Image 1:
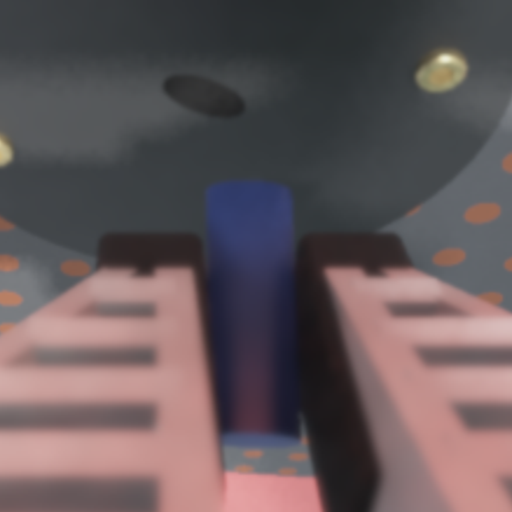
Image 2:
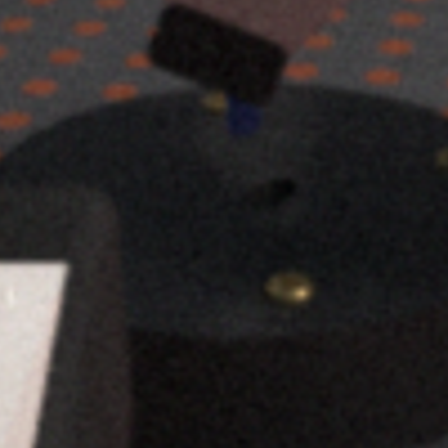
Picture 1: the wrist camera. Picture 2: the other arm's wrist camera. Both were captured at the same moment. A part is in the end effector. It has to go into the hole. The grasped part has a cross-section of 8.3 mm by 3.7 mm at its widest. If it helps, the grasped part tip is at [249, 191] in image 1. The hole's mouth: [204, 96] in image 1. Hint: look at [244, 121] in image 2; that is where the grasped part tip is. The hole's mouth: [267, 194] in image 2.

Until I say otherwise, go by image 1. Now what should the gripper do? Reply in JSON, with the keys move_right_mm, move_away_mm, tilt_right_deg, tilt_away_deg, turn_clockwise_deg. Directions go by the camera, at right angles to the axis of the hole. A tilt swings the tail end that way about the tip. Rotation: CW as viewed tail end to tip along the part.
{"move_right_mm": -4.3, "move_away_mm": -2.2, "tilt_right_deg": 1, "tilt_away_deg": -2, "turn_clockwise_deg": 26}
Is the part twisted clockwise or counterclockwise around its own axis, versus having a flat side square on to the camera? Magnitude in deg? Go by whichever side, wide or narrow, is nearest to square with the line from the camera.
7° clockwise
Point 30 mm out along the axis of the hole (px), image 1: [205, 358]
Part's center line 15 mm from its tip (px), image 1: [251, 328]
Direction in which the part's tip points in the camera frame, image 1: [0.04, -0.90, 0.44]
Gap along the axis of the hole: 10.7 mm
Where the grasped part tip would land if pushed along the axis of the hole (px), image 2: [246, 212]
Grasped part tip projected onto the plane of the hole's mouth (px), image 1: [246, 109]
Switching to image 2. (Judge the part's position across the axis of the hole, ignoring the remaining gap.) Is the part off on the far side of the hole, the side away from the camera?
No
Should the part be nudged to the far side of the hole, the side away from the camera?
Yes
